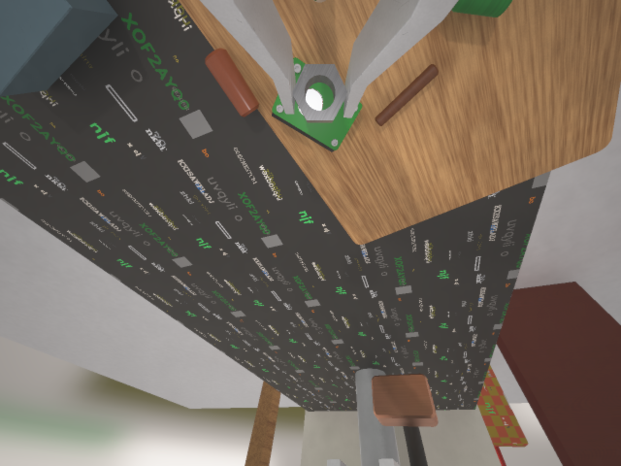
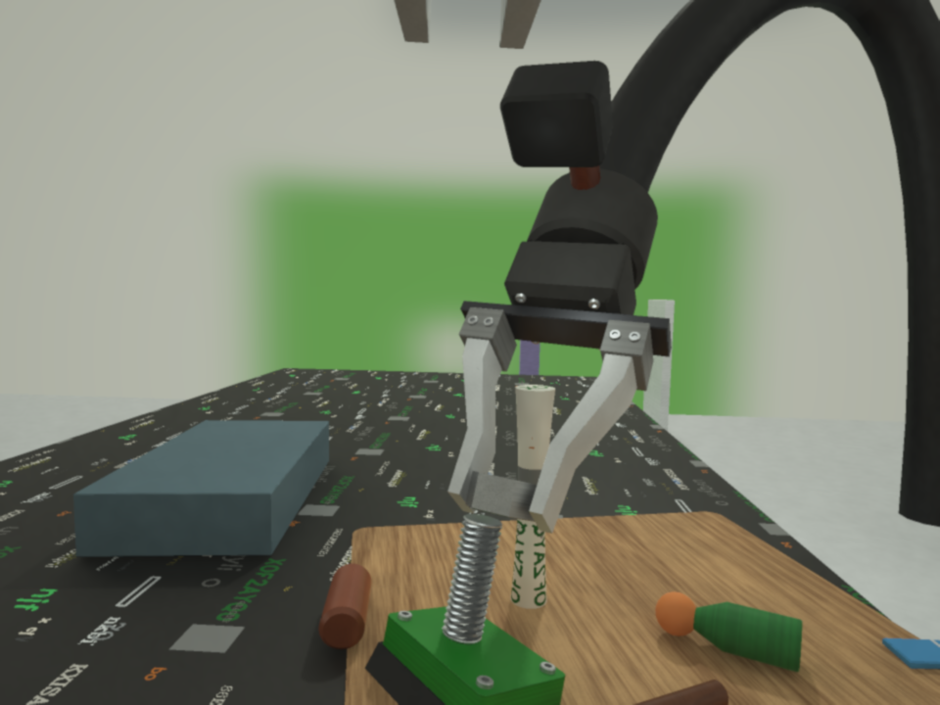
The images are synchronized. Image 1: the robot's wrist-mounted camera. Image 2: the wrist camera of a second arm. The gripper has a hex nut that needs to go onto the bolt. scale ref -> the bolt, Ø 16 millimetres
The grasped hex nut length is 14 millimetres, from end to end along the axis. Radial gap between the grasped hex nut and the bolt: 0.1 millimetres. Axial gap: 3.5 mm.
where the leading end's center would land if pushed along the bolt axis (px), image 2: [498, 522]
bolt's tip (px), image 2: [483, 519]
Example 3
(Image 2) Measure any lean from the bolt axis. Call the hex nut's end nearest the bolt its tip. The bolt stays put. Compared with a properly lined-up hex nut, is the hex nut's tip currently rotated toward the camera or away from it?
The tip is rotated 9° toward the camera.
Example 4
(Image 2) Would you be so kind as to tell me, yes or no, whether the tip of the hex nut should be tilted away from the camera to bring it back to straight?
Yes
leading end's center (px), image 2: [499, 513]
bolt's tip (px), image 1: [310, 103]
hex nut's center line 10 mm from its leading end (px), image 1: [319, 94]
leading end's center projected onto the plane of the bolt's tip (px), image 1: [319, 99]
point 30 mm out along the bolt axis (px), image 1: [310, 102]
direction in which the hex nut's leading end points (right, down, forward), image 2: [-0.21, 0.96, -0.19]
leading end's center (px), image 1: [319, 98]
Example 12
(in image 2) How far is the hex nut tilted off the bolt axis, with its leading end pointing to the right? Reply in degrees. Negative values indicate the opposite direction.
-1
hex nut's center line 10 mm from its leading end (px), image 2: [505, 487]
